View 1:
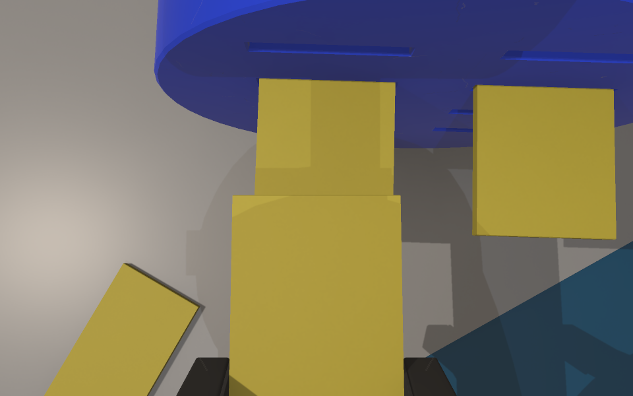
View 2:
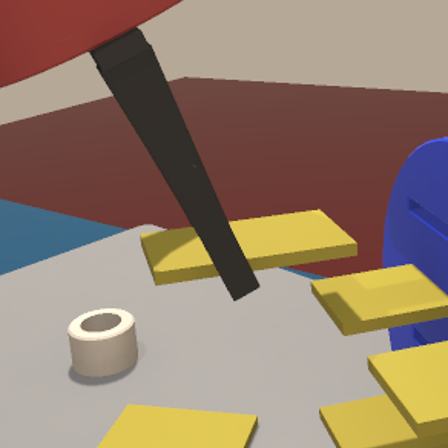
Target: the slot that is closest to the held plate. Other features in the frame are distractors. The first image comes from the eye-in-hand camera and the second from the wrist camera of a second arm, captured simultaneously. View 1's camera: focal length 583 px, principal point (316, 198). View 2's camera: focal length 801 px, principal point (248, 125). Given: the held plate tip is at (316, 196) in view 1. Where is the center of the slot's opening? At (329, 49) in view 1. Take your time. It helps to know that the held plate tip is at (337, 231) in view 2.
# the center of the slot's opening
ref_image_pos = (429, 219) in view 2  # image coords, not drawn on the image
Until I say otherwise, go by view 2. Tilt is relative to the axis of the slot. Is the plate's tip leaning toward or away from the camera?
It's leaning away from the camera.
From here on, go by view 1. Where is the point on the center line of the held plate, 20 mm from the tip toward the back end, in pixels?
(316, 285)
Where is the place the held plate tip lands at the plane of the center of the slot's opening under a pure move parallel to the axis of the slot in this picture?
(321, 48)
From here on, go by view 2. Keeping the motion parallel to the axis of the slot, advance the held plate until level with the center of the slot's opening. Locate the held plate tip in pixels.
(427, 216)
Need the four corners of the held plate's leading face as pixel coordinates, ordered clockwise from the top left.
(320, 209), (357, 242), (357, 255), (320, 220)
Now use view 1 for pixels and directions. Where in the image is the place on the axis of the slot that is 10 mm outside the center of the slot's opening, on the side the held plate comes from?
(328, 91)
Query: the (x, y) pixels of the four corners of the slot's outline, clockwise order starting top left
(246, 43), (412, 48), (409, 55), (249, 50)
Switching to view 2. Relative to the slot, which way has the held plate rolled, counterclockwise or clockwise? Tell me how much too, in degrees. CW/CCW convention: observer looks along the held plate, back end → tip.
0.1 deg counterclockwise
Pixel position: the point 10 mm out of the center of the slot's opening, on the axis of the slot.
(403, 223)
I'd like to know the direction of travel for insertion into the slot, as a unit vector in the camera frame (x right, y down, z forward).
[0.97, -0.12, 0.20]
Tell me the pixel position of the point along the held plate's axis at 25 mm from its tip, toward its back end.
(270, 240)
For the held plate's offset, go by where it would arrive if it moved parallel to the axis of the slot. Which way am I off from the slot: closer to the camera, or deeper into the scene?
Deeper into the scene.
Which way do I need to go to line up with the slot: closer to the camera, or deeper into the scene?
Closer to the camera.
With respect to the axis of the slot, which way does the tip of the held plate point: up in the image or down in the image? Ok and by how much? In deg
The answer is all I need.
0.8 deg down
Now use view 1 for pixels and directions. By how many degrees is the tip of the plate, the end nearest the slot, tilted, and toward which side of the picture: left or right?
1.8° to the left
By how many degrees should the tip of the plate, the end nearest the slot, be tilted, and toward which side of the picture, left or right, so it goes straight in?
1.8° to the right
